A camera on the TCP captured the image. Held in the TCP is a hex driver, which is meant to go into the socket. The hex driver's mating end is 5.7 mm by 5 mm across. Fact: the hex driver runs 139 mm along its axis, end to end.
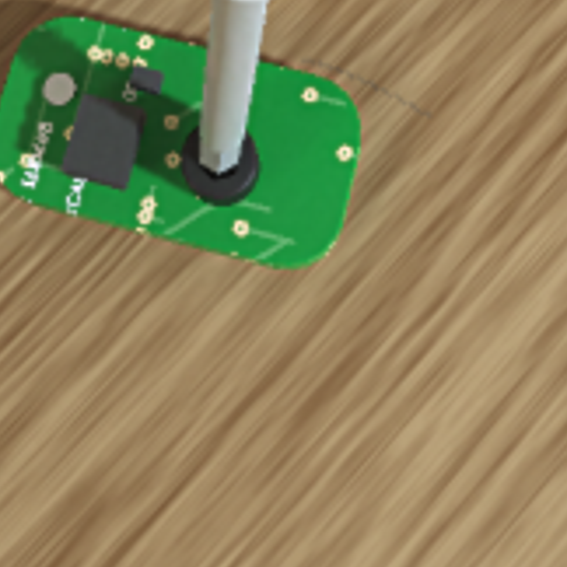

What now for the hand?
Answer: Swing the hex driver's tail end 6° left and 7° toward the bottom of the picture, pivoting on its leading end. Twist it 14° clockwise, as seen from its tail end. Shift the hex driver 0.6 mm toward the bottom of the picture. Then slide it straight in.
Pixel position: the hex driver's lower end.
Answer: (218, 152)
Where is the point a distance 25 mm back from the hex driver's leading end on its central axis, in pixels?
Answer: (226, 93)
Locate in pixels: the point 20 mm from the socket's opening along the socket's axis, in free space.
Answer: (207, 131)
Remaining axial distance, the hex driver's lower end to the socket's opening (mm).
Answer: Can't tell exactly when looking along the axis: about 0 to 21 mm. A side view would help.
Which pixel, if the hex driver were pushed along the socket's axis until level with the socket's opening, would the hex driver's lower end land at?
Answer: (219, 153)
